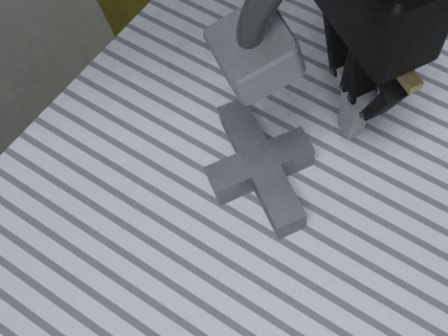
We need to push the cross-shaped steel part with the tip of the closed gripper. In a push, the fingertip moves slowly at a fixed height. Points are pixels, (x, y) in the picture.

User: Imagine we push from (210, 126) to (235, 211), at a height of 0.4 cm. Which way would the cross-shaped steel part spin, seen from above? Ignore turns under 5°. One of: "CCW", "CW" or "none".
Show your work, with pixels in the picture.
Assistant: In the picture, it goes mostly down.
The center of mass is at (260, 165). Projected to the push's height, it's at (261, 170).
The push's line passes left of the center of mass.
Pushing down, left of the center of mass, turns it counterclockwise.
Answer: CCW
